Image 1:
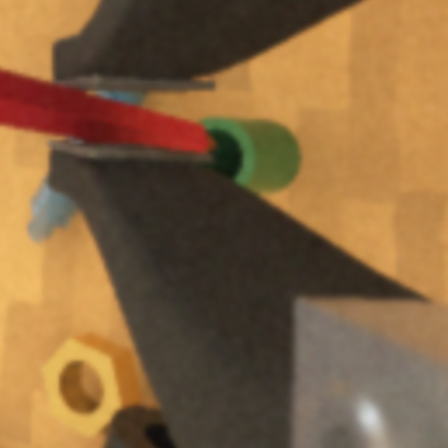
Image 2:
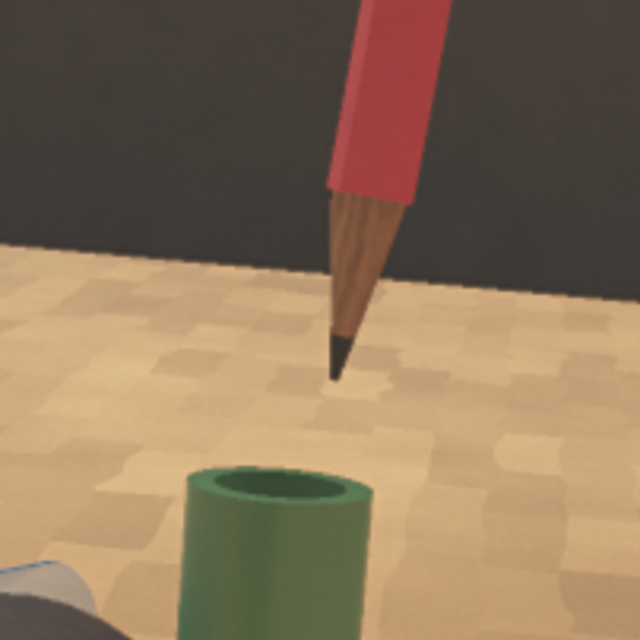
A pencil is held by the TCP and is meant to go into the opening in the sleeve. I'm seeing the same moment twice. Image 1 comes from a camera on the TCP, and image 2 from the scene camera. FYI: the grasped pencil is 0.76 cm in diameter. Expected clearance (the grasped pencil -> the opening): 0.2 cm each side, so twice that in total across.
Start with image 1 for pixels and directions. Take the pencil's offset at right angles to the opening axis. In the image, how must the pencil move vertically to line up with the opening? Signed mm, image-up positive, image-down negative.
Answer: -2 mm

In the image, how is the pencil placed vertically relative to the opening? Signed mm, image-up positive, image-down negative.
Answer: +2 mm

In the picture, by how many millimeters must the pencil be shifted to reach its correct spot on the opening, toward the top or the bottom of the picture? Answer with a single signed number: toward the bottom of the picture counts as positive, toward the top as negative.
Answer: +2 mm

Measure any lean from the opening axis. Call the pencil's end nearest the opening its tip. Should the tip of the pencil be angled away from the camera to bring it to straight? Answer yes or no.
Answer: no

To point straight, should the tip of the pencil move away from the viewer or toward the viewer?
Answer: toward

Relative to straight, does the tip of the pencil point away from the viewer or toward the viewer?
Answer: away

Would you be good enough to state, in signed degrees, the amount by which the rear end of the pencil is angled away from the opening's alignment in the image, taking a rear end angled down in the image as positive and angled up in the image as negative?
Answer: -3.8°

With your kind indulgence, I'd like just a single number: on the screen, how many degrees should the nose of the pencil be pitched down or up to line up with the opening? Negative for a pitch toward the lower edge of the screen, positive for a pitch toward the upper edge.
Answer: +3.8°

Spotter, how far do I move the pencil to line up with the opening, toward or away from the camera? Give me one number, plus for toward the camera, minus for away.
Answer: -4 mm

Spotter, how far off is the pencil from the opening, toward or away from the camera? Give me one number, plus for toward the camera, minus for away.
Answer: +4 mm

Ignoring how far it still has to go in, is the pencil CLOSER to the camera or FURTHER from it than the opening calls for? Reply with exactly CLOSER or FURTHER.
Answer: CLOSER
